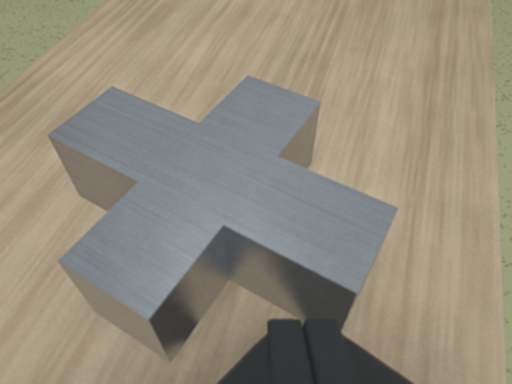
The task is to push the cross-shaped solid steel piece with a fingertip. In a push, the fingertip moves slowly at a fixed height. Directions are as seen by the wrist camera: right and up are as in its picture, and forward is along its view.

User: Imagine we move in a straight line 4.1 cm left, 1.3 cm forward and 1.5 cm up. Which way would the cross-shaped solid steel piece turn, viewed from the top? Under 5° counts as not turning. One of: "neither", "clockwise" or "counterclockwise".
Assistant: clockwise

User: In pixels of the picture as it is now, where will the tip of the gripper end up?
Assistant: (137, 270)

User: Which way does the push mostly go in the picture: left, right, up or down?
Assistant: left

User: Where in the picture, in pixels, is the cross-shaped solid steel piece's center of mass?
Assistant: (213, 200)

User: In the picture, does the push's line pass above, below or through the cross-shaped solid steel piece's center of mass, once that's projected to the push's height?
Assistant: Below it

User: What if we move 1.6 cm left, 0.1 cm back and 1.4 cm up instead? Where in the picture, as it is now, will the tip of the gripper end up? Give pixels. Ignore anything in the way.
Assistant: (232, 286)

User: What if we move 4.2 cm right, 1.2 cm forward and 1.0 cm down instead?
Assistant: (461, 370)

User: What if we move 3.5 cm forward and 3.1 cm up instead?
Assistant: (290, 206)
